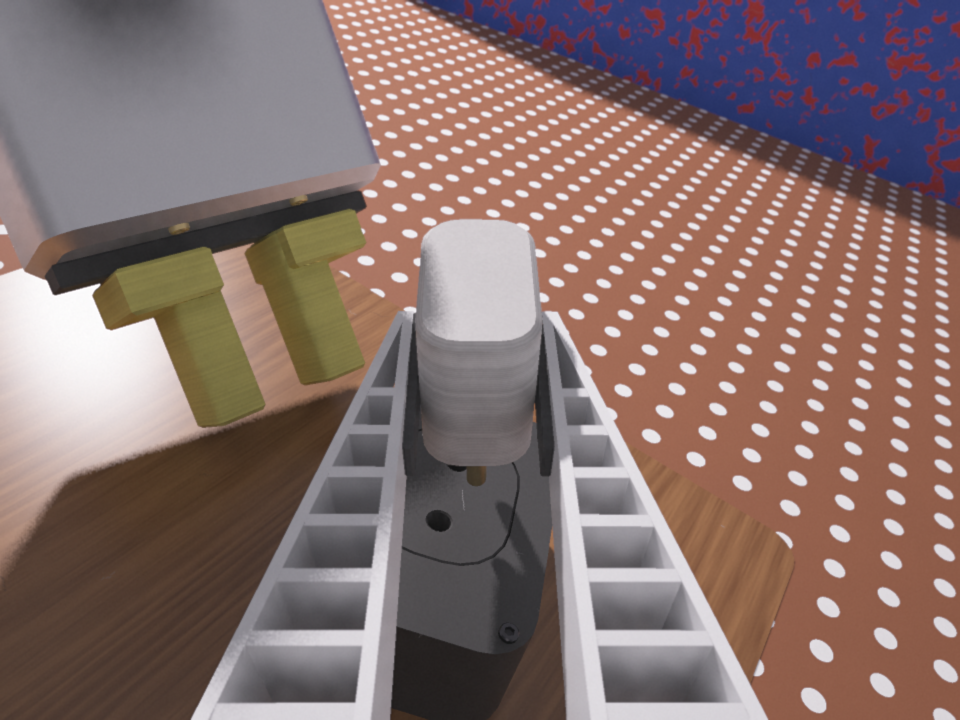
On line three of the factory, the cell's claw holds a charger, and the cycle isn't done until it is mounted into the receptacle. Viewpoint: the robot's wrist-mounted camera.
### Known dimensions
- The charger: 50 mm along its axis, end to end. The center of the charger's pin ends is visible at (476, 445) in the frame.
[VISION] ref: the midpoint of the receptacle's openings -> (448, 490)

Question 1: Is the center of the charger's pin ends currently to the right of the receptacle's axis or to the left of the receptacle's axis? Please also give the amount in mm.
Right, 3.1 mm
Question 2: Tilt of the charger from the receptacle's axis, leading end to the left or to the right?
Right
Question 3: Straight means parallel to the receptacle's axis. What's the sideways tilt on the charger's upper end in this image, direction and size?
Left, 10°
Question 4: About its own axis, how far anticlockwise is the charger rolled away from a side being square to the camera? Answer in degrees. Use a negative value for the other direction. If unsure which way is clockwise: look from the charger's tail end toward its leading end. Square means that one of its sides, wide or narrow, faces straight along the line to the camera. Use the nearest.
+1
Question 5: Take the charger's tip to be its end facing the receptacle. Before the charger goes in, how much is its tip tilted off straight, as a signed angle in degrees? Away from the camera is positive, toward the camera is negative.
+9°
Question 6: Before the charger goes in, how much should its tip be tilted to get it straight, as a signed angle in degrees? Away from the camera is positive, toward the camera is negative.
-9°
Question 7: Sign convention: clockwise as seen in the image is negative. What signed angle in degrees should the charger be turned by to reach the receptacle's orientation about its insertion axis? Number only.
-12
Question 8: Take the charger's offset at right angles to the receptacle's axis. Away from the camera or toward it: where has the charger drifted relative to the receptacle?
Away from it
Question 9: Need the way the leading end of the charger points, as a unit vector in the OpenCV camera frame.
[-0.01, 0.71, 0.71]
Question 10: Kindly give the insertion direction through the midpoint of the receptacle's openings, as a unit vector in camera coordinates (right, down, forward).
[-0.22, 0.77, 0.60]
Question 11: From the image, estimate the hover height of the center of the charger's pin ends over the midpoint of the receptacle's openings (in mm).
10.8 mm
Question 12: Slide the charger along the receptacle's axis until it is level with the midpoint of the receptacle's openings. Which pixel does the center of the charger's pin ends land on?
(466, 477)
